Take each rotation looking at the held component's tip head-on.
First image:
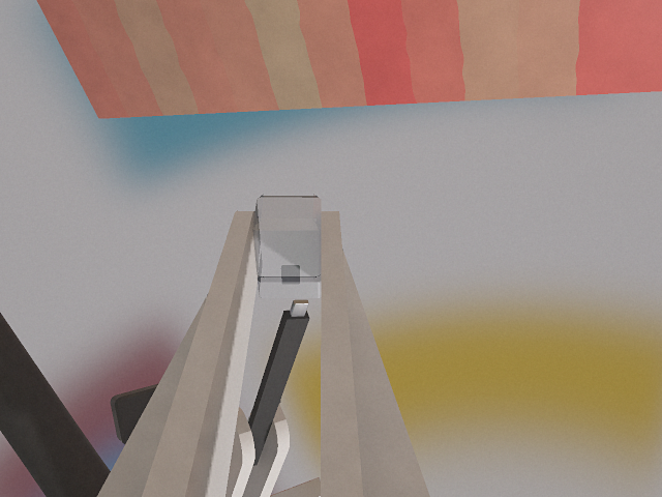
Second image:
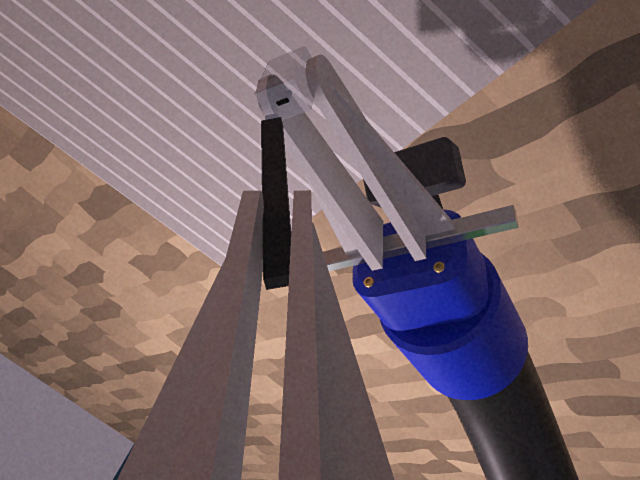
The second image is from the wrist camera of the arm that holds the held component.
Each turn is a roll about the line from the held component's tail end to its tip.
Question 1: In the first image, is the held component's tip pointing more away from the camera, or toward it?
Toward
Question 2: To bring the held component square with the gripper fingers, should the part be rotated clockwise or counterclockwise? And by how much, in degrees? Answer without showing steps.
Counterclockwise, 9°
